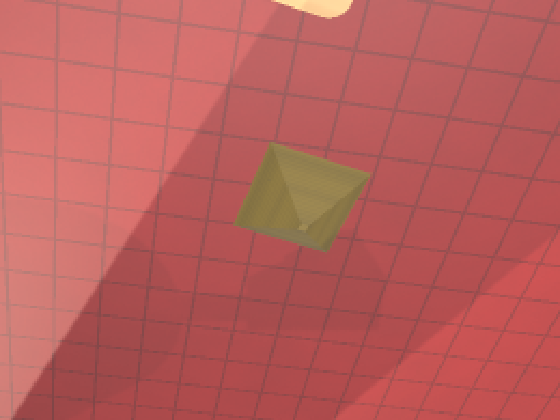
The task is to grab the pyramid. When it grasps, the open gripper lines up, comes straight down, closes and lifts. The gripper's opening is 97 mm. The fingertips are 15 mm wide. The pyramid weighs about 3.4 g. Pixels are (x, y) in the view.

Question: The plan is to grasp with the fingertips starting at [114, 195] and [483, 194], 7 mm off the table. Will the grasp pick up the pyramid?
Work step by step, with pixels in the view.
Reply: Way in: clear.
The fingers overlap it by 5 mm from their tips.
They meet a corner or a slope.
That's too steep for friction to hold.
Answer: No
